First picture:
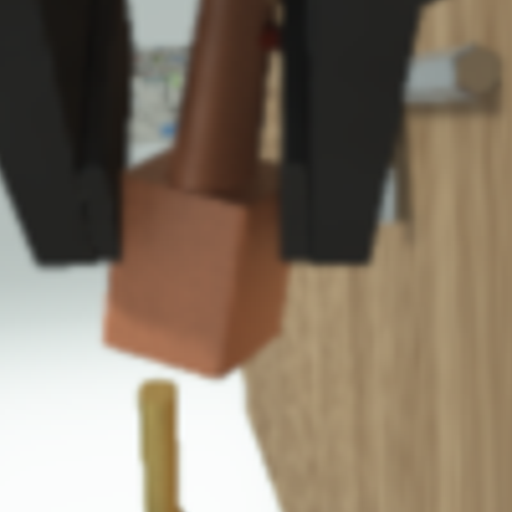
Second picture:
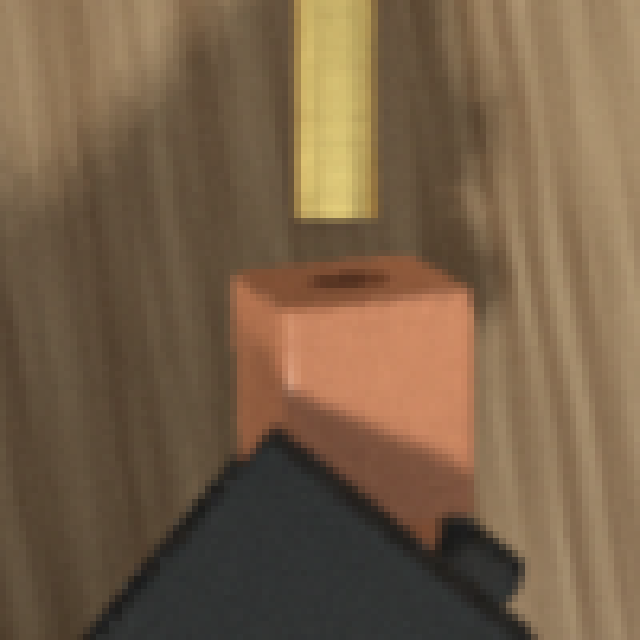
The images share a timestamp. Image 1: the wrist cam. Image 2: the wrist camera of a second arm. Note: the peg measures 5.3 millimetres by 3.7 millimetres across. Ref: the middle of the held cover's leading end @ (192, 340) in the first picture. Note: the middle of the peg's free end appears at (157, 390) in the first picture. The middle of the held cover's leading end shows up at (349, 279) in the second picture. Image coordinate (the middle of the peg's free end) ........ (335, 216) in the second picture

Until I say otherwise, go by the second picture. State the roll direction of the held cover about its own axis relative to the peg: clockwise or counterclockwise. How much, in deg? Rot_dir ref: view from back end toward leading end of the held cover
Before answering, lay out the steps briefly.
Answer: Across its leading end, its midline runs from (254, 289) to (442, 270)
Matched to the peg, that would run from (250, 280) to (449, 278)
So it's rolled about 22° clockwise
Final answer: Clockwise, 22 deg
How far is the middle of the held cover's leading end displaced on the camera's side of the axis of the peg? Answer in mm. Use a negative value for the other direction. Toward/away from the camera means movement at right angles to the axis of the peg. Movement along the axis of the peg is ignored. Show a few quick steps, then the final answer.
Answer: The second picture: leading end at (349, 279), peg at (335, 216)
The first picture: leading end at (192, 340), peg at (157, 390)
Let g be the gap along the axis, d the offset away from the second picture's camera, and s the offset to the right in the second picture
s ≈ 0.9 mm
In the second picture it looks 4.3 mm out along the axis: 1.0 g - 0.06 d = 4.3
In the first picture it looks 3.3 mm across the axis (right is positive): 0.99 d + 0.14 s = 3.3
Solving: g = 4.5 mm, d = 3.2 mm
Final answer: -3.2
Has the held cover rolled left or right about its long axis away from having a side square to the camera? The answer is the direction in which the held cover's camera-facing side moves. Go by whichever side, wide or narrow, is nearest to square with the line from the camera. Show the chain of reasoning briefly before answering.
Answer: Across its leading end, its midline runs from (254, 289) to (442, 270)
Square to the camera, that would run from (250, 281) to (449, 277)
So it's rolled about 19° right
Final answer: Right
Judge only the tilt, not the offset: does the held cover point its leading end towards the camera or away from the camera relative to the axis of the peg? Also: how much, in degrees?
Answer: Towards, 8 deg
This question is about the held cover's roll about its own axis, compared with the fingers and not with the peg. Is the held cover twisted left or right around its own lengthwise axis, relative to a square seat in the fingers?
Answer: Right
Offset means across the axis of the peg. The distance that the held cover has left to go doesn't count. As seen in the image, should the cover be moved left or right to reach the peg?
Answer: Left
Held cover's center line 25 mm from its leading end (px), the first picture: (229, 67)
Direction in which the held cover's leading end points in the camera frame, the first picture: [-0.15, 0.89, 0.43]
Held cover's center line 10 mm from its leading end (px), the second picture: (353, 419)
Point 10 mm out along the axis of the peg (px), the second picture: (336, 365)
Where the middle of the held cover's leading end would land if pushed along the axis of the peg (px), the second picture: (349, 214)
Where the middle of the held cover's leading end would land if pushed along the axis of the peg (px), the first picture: (193, 386)
